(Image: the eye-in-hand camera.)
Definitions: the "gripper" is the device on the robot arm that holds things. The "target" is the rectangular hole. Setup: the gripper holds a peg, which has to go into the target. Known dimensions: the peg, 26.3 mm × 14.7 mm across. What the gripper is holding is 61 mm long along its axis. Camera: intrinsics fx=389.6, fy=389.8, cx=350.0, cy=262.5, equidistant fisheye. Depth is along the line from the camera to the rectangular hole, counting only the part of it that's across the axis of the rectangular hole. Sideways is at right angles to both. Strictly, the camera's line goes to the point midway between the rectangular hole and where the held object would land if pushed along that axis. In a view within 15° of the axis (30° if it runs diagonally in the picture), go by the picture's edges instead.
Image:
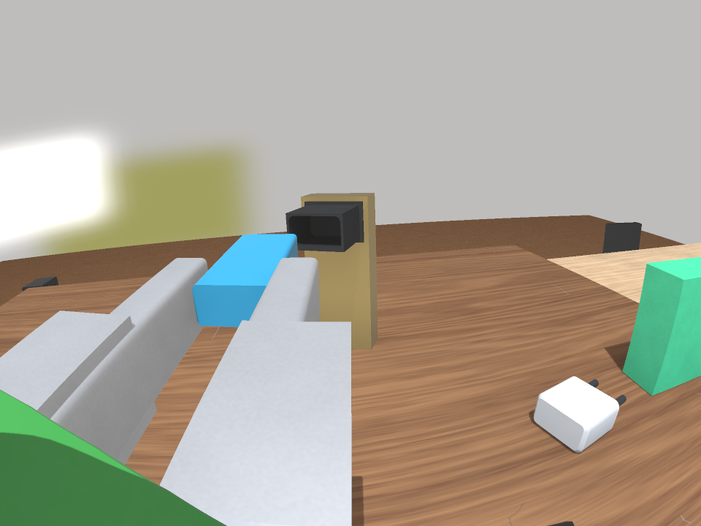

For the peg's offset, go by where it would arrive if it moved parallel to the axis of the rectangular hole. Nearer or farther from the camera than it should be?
farther
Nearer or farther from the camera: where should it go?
nearer
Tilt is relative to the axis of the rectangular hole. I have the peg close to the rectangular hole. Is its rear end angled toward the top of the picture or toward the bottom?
Bottom
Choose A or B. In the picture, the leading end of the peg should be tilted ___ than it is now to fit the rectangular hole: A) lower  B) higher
A
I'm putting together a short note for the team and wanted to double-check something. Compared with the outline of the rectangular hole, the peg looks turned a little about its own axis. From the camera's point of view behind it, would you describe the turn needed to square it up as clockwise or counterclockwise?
Counterclockwise
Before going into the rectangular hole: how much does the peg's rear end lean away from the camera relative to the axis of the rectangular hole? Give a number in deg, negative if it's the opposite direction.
-14
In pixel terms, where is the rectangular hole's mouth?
[314, 232]
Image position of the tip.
[269, 249]
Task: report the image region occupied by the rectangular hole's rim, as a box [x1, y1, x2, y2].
[288, 215, 341, 249]
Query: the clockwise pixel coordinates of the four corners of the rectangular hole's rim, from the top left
[288, 215], [339, 216], [341, 249], [290, 247]
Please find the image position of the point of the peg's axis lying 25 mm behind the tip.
[257, 267]
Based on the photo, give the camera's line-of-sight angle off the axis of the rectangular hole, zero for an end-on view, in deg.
26
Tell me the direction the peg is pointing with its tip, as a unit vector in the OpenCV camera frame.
[0.00, -0.33, 0.94]
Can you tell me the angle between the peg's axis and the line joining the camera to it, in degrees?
21
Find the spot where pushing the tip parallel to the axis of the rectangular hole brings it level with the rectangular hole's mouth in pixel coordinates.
[295, 235]
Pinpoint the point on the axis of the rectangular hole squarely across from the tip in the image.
[290, 245]
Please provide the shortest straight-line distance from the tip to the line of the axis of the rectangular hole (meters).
0.011
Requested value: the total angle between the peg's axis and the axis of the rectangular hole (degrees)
18
